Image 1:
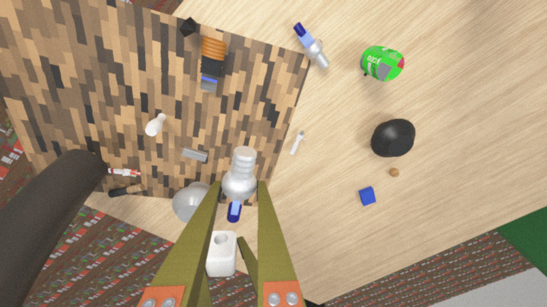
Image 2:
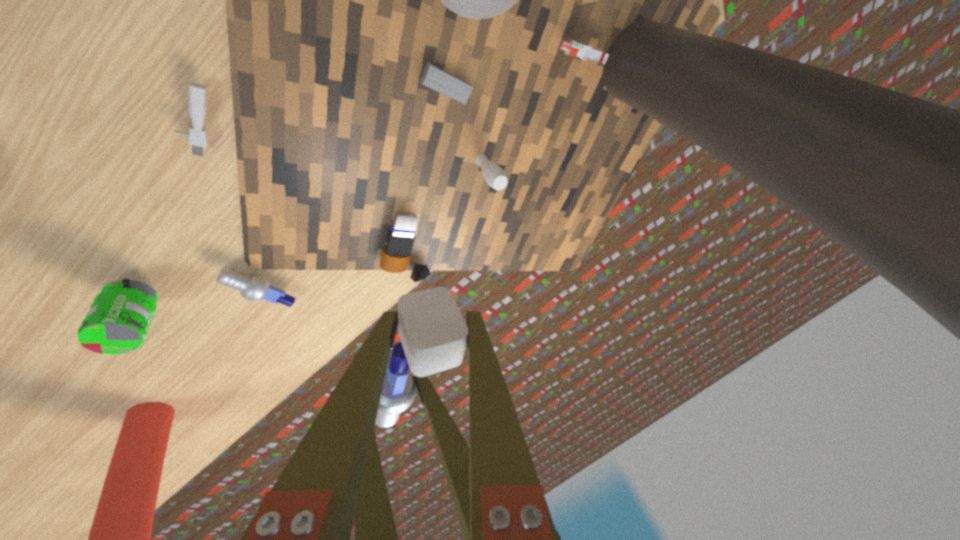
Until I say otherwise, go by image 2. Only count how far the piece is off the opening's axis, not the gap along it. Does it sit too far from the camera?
Yes.

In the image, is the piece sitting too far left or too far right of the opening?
Left

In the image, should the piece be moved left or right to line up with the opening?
Right

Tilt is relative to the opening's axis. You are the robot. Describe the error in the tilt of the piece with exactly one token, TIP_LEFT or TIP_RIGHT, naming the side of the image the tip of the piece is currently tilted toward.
TIP_RIGHT

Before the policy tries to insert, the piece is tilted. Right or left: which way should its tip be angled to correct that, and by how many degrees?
Left, 10 degrees

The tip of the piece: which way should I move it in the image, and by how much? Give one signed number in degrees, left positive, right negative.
10°

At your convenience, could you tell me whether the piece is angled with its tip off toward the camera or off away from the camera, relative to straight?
Away

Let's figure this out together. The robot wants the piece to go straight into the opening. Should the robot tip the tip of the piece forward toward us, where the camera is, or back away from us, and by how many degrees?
Forward toward us, 3 degrees.
